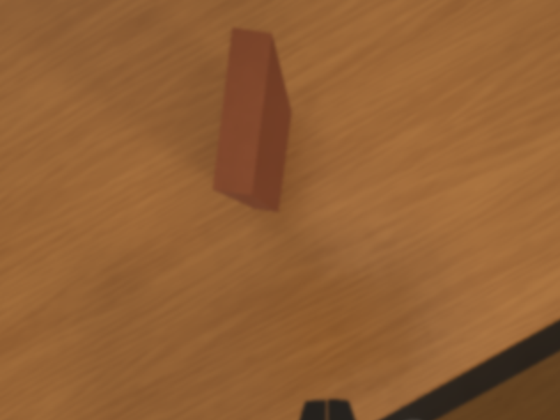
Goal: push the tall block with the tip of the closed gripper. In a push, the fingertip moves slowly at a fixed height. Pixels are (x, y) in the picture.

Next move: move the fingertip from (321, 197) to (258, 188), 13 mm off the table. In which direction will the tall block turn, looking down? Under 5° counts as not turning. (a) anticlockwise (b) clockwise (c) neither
b
